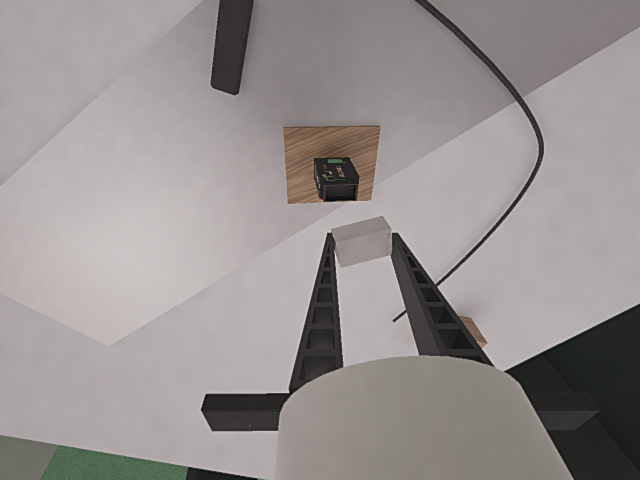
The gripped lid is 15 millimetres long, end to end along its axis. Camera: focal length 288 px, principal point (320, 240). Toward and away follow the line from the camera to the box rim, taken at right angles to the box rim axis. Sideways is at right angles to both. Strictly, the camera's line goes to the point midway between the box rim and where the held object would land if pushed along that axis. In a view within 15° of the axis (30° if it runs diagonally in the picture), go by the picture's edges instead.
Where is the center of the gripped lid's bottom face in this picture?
(358, 234)

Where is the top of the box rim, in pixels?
(340, 193)

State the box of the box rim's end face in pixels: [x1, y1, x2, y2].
[323, 183, 358, 202]

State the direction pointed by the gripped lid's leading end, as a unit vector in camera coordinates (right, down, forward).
[-0.17, -0.57, 0.80]

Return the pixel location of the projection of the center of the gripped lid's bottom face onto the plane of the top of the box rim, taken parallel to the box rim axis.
(340, 189)

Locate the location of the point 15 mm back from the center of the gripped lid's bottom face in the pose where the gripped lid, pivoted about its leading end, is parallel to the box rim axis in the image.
(363, 248)

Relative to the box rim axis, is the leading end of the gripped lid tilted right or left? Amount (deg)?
left, 4 degrees

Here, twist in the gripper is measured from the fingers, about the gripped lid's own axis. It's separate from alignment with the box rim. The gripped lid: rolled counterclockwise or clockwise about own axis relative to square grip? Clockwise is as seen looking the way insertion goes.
counterclockwise

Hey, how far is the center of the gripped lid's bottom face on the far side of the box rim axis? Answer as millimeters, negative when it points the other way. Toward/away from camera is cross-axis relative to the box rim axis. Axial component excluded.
-2.9

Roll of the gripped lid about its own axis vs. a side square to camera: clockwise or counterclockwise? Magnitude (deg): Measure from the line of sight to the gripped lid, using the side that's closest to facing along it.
clockwise, 15 degrees

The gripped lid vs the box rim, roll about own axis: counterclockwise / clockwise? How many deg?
counterclockwise, 11 degrees

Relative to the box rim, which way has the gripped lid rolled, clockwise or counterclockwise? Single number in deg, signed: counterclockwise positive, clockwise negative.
11

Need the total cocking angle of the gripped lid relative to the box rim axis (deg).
4 degrees

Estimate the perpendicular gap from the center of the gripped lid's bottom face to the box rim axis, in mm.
3.1 mm
